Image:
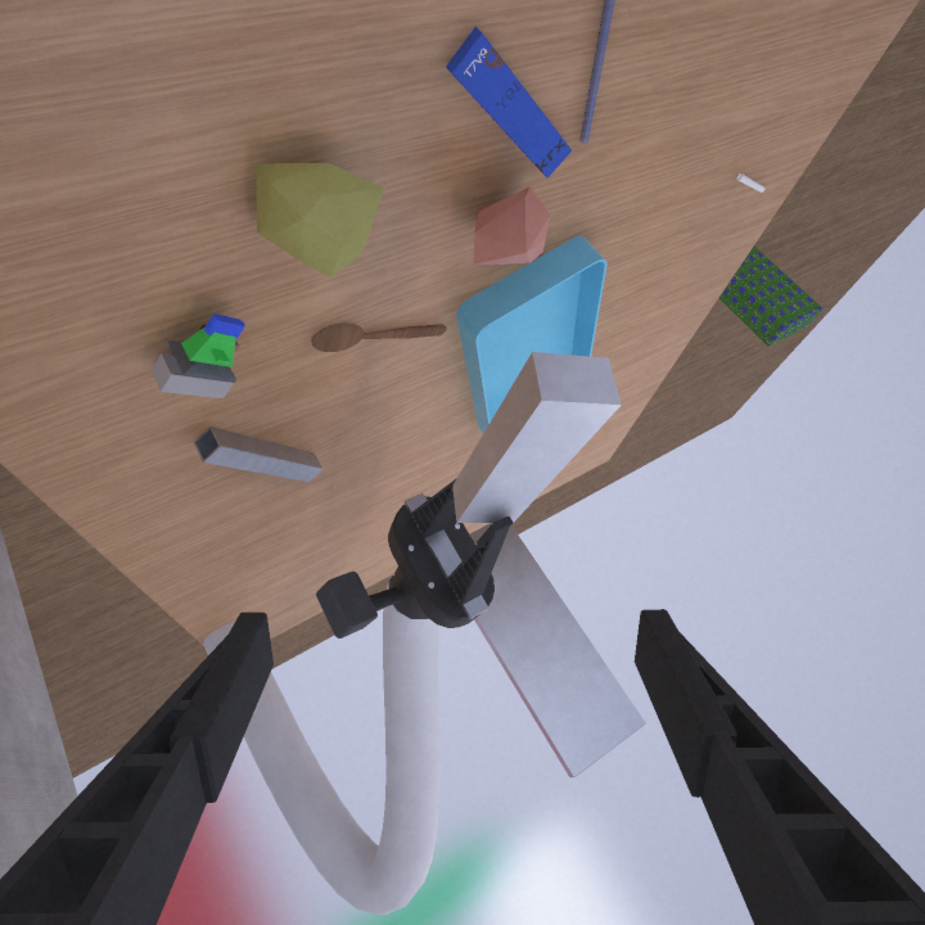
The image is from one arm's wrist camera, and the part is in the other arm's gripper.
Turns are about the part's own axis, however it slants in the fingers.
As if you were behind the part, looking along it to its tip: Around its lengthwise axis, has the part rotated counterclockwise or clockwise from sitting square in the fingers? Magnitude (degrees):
counterclockwise, 24°
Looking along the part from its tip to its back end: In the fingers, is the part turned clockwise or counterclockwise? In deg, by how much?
clockwise, 24°
